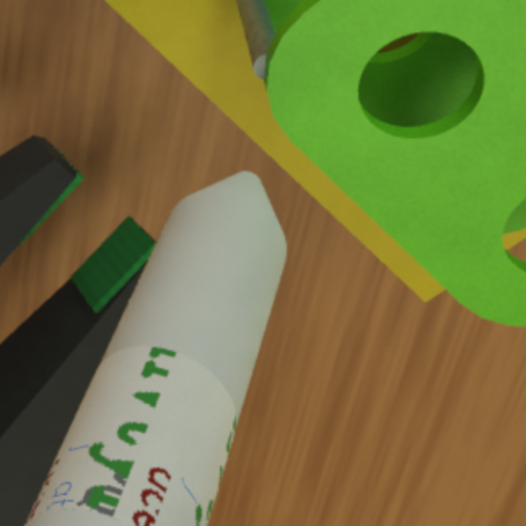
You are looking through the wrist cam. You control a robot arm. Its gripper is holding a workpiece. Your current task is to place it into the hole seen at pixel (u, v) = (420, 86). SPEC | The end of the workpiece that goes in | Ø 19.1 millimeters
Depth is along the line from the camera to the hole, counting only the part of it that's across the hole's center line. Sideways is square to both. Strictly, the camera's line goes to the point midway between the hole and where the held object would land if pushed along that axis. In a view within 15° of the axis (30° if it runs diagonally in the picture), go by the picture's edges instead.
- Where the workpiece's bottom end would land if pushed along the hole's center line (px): [246, 180]
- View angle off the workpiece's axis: 34.7°
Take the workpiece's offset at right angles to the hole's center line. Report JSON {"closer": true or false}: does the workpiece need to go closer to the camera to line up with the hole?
{"closer": true}
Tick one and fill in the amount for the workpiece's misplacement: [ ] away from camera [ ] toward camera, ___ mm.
Away from camera, 7.6 mm
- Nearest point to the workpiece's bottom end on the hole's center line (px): [422, 89]
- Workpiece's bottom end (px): [247, 183]
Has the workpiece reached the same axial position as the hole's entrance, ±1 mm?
Yes
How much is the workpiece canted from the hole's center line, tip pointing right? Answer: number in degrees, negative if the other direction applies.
16.9
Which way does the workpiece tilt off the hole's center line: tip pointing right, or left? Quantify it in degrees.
Right, 16.9°
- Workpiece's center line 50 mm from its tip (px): [171, 382]
